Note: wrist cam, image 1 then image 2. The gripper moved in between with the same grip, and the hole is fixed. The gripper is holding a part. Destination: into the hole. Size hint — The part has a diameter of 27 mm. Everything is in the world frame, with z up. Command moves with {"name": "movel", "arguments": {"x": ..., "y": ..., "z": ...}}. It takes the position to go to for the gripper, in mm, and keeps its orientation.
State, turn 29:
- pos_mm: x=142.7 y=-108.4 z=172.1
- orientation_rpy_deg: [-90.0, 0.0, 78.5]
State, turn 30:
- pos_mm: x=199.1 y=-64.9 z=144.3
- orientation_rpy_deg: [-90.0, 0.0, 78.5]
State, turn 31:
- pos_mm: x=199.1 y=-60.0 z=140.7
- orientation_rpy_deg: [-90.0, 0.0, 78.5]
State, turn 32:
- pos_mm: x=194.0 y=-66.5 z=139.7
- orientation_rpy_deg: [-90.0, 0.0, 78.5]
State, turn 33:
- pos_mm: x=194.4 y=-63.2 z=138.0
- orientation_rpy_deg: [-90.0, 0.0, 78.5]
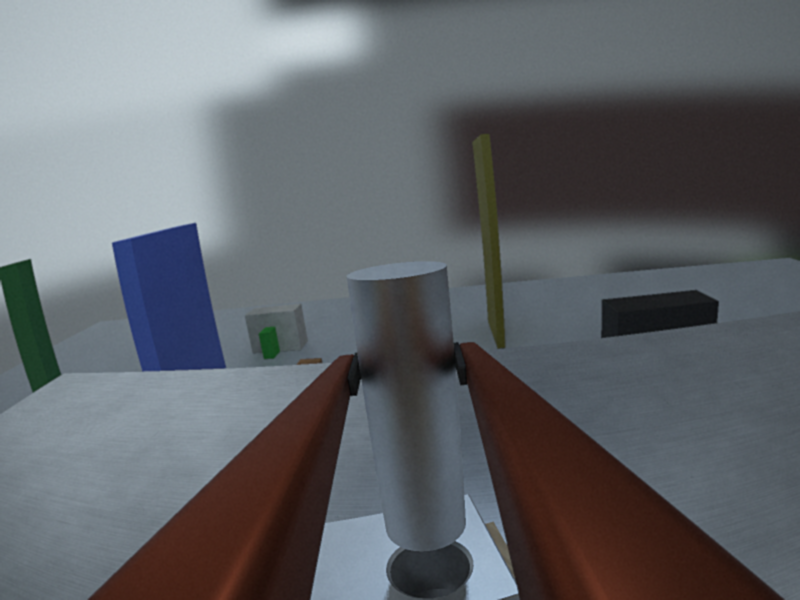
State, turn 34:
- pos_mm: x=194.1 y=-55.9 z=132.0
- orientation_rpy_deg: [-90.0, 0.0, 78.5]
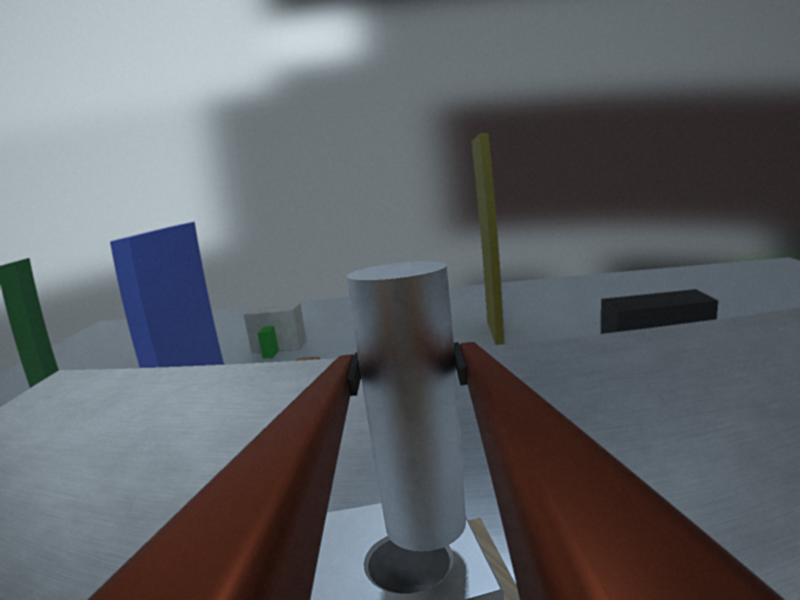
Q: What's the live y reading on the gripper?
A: -55.9

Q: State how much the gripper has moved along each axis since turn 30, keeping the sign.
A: x=-5.0 y=9.0 z=-12.3

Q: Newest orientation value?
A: [-90.0, 0.0, 78.5]
